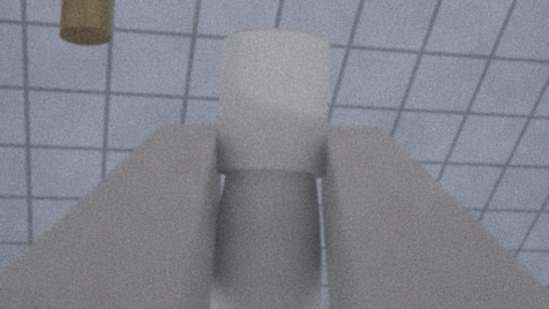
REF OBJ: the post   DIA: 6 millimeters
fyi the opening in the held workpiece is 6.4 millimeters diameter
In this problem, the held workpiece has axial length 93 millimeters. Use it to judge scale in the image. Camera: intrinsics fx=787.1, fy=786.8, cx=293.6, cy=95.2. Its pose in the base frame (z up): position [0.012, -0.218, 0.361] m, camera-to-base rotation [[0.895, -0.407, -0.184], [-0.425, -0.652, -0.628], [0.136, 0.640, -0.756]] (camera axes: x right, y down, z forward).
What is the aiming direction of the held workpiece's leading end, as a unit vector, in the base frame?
[0.40, 0.50, -0.77]

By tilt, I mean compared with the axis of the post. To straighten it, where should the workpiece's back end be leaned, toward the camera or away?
It should be leaned toward the camera.

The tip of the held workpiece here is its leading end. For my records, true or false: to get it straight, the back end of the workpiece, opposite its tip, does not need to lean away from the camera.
True

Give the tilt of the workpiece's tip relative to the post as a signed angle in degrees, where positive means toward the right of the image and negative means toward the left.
+2°

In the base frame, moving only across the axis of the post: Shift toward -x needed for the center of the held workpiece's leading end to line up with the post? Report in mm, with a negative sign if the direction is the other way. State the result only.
20.2

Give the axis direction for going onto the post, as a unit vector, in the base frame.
[0.31, 0.43, -0.85]
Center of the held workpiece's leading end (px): (276, 42)
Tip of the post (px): (85, 36)
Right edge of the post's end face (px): (111, 37)
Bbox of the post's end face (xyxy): [59, 26, 111, 45]
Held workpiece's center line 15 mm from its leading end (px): (271, 167)
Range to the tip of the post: 9.7 cm
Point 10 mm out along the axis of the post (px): (80, 117)
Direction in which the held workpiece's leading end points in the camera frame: [0.04, -0.98, 0.20]

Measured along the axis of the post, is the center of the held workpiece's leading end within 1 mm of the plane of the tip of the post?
Yes
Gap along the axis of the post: 0.9 mm
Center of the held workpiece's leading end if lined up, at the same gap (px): (84, 43)
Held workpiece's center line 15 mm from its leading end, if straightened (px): (278, 165)
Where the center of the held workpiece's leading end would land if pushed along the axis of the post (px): (276, 35)
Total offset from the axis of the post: 22.7 mm
